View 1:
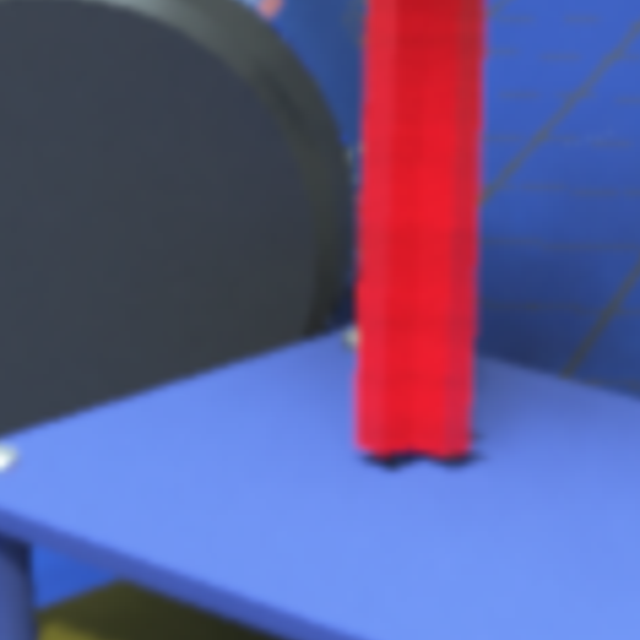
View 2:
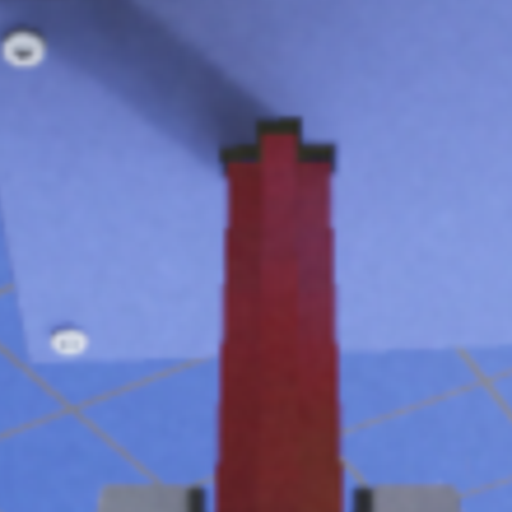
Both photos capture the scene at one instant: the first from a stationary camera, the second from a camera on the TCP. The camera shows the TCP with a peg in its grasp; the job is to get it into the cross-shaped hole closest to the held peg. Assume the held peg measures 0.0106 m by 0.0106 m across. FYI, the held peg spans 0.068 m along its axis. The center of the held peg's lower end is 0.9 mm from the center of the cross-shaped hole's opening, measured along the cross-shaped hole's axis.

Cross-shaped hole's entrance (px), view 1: (422, 448)
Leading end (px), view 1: (411, 442)
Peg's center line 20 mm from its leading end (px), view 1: (419, 211)
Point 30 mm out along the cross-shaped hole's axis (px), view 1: (416, 108)
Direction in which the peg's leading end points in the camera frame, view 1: [-0.04, 0.97, 0.24]
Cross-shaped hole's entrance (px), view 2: (278, 160)
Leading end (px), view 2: (279, 176)
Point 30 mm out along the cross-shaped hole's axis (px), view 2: (295, 398)
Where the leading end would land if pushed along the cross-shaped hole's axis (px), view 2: (278, 169)
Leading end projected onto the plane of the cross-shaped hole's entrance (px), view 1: (411, 452)
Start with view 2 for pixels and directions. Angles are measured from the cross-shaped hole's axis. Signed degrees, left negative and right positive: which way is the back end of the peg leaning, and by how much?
-3°
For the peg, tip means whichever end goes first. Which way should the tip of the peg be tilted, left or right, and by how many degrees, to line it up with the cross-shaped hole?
Left, 3 degrees
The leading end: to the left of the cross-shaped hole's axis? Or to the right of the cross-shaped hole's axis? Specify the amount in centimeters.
0.01 cm left
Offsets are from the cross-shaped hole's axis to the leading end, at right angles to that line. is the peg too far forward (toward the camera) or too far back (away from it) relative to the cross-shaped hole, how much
too far back, 1.4 mm
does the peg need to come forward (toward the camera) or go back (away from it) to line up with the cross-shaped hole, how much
forward, 1.4 mm
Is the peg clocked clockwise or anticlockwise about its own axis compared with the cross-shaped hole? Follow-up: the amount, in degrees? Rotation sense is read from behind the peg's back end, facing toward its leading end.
0°
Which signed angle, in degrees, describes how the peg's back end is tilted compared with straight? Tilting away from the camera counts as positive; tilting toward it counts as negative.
-8°
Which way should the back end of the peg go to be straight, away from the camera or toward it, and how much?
Away from the camera, 8 degrees.
